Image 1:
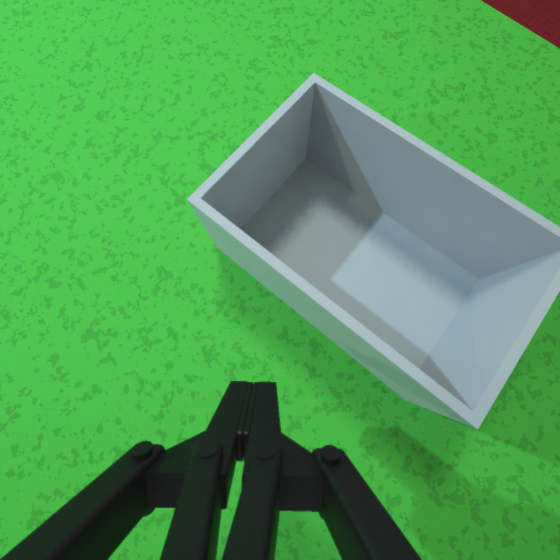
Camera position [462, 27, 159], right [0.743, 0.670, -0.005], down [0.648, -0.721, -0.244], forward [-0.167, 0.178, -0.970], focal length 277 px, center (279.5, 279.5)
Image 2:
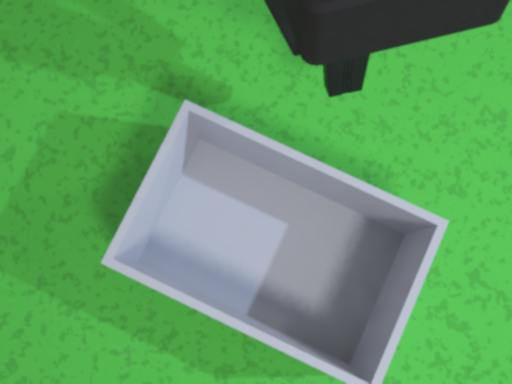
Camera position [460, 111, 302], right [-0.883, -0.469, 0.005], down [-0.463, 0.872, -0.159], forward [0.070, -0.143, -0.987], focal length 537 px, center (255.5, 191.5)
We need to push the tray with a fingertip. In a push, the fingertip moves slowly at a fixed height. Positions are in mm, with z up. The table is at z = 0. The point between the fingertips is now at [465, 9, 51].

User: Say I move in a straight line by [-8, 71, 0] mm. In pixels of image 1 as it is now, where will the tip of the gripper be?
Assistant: [357, 244]

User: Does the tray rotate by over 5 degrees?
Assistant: No.

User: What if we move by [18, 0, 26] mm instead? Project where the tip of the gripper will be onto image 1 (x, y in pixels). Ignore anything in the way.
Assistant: [292, 455]

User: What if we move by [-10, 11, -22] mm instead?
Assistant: [258, 350]

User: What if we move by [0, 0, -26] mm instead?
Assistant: [258, 384]

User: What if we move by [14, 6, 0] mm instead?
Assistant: [293, 407]

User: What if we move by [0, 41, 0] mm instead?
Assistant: [325, 309]

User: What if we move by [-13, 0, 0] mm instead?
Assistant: [227, 368]

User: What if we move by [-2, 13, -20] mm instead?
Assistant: [275, 359]
